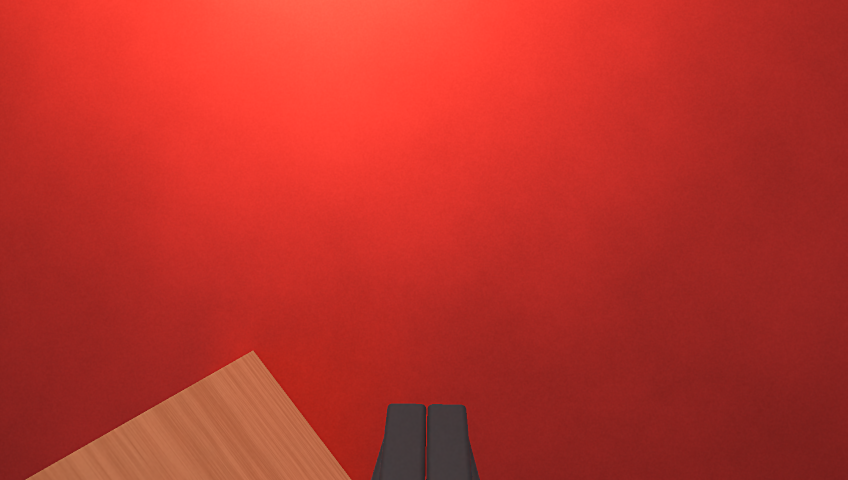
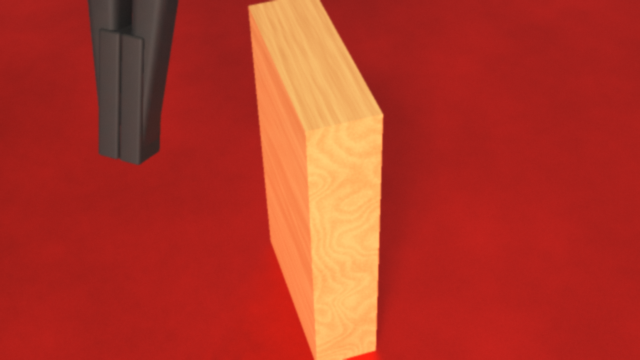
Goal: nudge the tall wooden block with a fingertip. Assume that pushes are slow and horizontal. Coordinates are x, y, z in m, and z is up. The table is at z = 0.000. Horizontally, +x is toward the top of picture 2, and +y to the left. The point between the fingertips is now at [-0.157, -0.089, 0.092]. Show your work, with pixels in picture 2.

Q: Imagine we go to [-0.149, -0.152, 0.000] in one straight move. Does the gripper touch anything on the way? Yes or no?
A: Path of the gripper's tip: [129, 153] to [328, 304]
Height above the table: 0.092 m to 0.000 m
After 0.037 m, a finger hits the tall wooden block at [265, 40].
Answer: Yes
